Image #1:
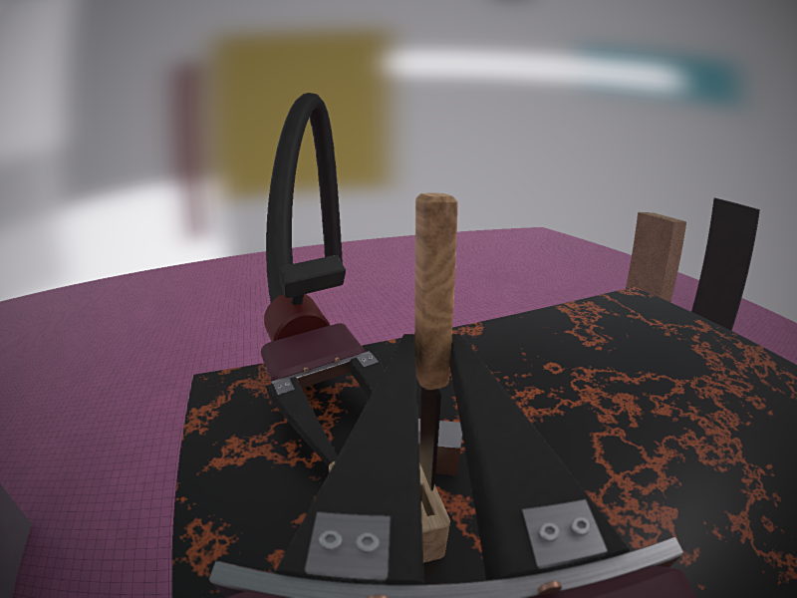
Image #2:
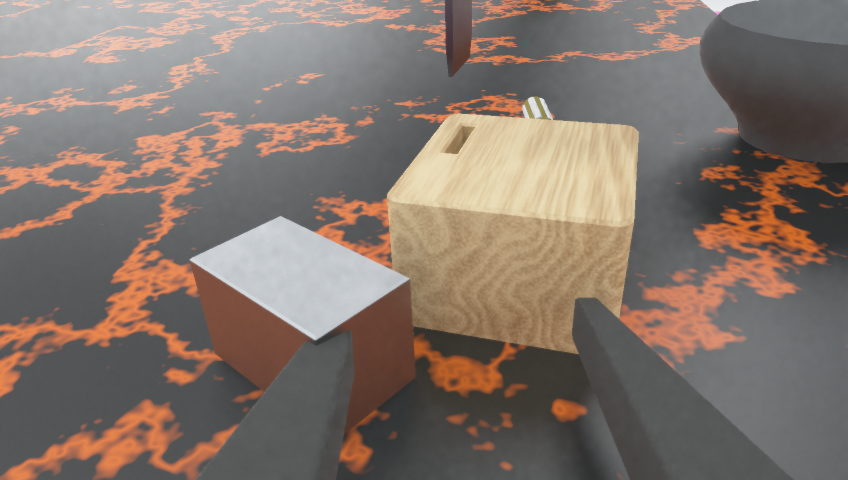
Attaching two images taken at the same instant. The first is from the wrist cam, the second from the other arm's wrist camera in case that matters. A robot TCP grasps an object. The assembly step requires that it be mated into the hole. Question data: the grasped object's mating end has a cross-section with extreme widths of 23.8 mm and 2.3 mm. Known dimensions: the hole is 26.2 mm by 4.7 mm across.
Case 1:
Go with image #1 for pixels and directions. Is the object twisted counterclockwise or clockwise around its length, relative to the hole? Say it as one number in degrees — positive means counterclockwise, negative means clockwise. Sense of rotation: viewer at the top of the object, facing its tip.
0
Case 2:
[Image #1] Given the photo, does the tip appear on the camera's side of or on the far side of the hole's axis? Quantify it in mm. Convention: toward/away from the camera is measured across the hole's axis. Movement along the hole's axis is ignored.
1 mm to the camera's side
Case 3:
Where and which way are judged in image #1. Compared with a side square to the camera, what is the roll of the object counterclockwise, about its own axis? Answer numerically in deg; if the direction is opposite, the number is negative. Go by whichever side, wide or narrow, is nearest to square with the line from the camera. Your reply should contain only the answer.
19
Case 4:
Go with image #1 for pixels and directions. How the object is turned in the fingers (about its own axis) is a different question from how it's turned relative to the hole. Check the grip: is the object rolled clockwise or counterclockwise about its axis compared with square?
counterclockwise
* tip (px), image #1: (426, 476)
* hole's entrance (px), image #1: (425, 499)
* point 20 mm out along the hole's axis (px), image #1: (426, 480)
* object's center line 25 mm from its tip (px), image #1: (427, 448)
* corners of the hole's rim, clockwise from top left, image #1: (416, 485), (422, 484), (434, 513), (427, 515)
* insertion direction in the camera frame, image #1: [0.00, 0.93, 0.38]
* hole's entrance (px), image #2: (459, 137)
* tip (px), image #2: (459, 66)
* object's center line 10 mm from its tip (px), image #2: (459, 34)
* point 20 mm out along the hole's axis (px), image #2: (459, 79)
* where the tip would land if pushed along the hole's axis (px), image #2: (460, 136)
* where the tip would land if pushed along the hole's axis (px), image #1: (425, 499)
